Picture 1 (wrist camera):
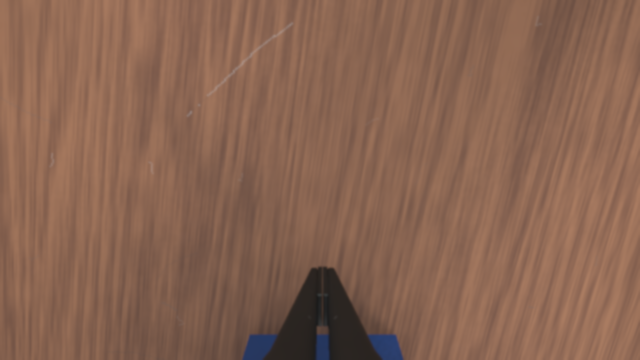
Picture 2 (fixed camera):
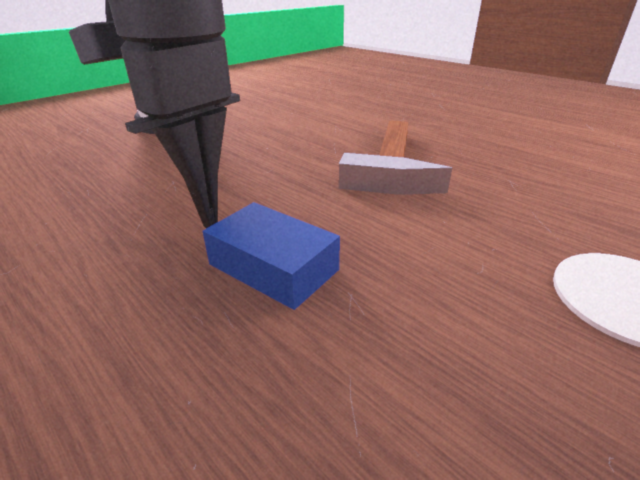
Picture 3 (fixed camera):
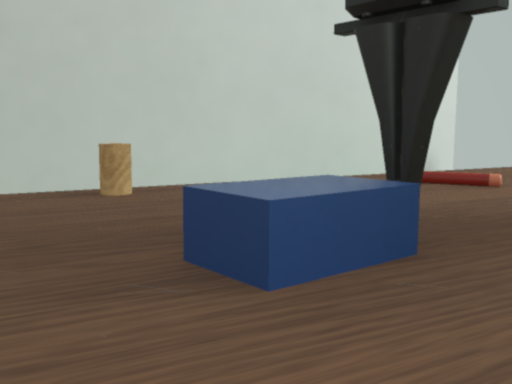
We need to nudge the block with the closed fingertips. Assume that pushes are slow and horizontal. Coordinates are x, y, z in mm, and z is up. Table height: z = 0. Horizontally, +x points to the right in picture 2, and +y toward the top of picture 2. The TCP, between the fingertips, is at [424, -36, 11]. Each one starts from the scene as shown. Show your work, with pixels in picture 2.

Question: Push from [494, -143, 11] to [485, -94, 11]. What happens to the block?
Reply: Center of mass: [272, 250]
Path: [281, 316] to [275, 269]
Looking along the push, its line passes 1 mm right of the center of mass.
The fingertip meets that side 46° from head-on, so it slides along it, and the force ends up right of the center of mass.
That turns it counterclockwise.
Answer: It slides, and turns counterclockwise by about 15° (seen from above).

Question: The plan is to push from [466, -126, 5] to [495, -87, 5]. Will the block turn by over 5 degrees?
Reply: Center of mass: [272, 250]
Path: [242, 305] to [288, 269]
Looking along the push, its line passes 16 mm right of the center of mass.
Pushing on the right turns it counterclockwise.
Answer: Yes.

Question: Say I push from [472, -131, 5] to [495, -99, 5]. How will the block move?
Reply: Center of mass: [272, 250]
Path: [250, 310] to [288, 279]
Looking along the push, its line passes 24 mm right of the center of mass.
Pushing on the right turns it counterclockwise.
Answer: It slides, and turns counterclockwise by about 20° (seen from above).

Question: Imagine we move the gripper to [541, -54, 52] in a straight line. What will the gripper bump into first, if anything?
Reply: Path of the gripper's tip: [210, 227] to [348, 194]
Height above the table: 11 mm to 52 mm
After 25 mm, a finger hits the block at [243, 207].
Answer: The block

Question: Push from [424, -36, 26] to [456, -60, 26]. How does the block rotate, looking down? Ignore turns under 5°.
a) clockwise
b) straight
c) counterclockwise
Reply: Center of mass: [272, 250]
Path: [207, 212] to [241, 227]
The line of the push goes through the center of mass.
That leaves almost no lever to turn it.
Answer: b
